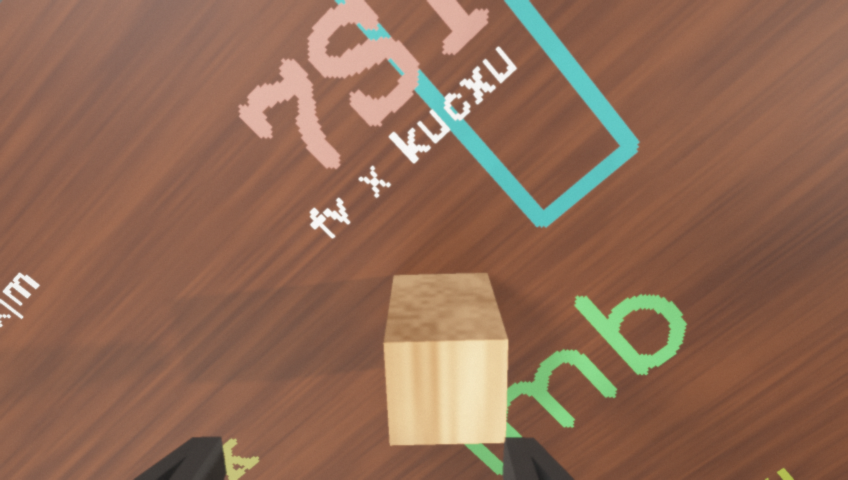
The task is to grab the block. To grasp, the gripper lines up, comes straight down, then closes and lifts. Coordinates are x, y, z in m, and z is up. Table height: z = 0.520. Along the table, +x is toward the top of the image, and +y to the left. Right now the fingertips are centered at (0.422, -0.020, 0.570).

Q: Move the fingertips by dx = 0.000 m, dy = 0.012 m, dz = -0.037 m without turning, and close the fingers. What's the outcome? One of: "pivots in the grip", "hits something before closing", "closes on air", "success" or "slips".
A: hits something before closing
